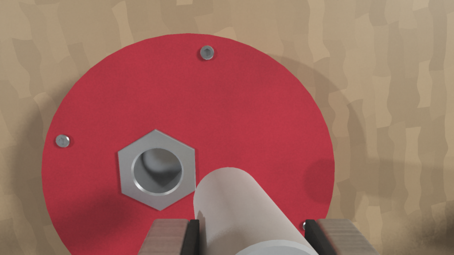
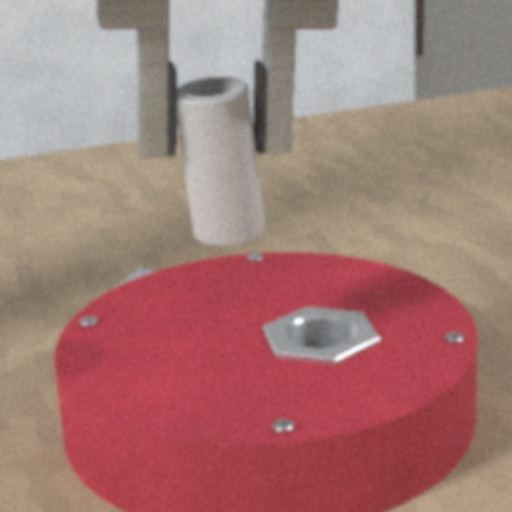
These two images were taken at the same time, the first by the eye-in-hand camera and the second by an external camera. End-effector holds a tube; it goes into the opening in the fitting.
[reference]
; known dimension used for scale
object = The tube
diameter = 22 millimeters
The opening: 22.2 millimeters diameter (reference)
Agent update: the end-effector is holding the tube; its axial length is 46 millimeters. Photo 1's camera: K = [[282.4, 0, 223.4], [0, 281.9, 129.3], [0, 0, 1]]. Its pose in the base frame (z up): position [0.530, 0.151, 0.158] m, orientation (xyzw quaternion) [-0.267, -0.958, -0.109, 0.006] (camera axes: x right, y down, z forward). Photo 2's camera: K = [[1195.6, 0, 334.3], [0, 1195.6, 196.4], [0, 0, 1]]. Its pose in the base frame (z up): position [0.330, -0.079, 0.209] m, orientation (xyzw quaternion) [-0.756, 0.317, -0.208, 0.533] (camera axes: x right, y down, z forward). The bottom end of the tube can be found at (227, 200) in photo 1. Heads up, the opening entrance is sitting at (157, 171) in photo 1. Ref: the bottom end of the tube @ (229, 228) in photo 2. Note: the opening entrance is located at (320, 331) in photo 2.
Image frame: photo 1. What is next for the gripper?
Swing the tube's tail end 3.8° to the left and 5.0° away from the viewer, pivoting on its tip. Move the tube 27.7 mm to the left and 9.8 mm away from the viewer. Then guide it straight in.
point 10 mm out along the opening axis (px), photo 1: (153, 179)
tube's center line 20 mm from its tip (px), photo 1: (240, 229)
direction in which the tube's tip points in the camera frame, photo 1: [-0.15, -0.13, 0.98]
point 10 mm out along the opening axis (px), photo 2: (319, 303)
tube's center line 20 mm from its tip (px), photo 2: (221, 169)
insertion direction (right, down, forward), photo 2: [0.02, 0.94, 0.34]
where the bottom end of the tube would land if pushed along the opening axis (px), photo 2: (236, 349)
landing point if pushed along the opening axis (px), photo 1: (220, 160)
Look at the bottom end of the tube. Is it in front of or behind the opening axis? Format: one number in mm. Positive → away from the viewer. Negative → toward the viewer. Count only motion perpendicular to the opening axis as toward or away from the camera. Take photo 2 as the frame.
-10.0
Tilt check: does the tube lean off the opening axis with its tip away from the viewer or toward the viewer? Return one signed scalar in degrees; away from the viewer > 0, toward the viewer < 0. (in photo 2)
5.1
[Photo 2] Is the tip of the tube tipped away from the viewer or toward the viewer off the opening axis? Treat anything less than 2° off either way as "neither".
away
